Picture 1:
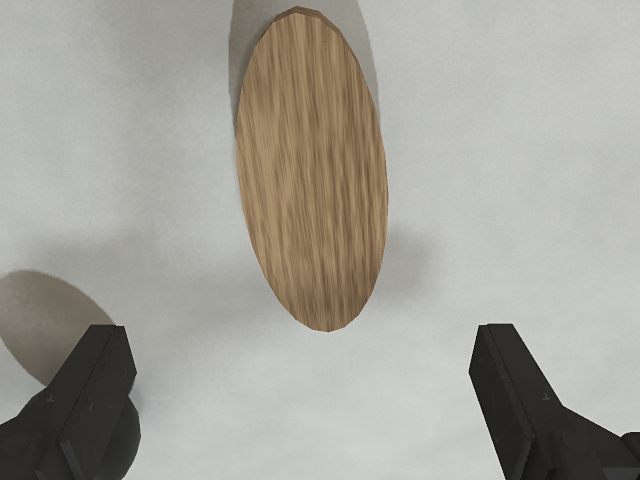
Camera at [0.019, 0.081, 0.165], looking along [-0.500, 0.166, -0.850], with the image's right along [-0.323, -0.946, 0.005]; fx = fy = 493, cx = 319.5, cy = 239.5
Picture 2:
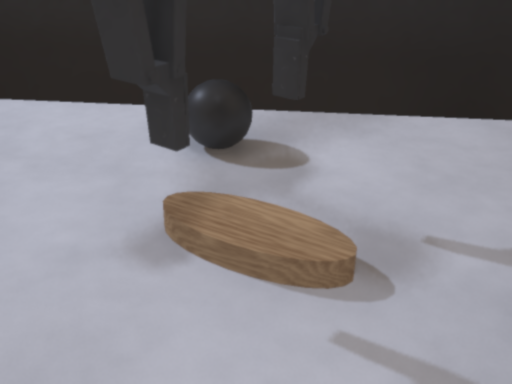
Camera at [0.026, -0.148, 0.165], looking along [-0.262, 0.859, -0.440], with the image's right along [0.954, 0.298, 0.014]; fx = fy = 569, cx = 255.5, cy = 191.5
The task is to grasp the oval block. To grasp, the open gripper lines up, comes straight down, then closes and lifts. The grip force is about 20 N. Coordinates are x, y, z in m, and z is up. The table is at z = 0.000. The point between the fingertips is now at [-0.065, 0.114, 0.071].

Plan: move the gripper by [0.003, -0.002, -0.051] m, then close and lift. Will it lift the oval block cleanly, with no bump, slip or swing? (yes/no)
no

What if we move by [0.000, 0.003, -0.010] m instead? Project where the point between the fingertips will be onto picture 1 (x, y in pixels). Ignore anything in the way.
[292, 324]
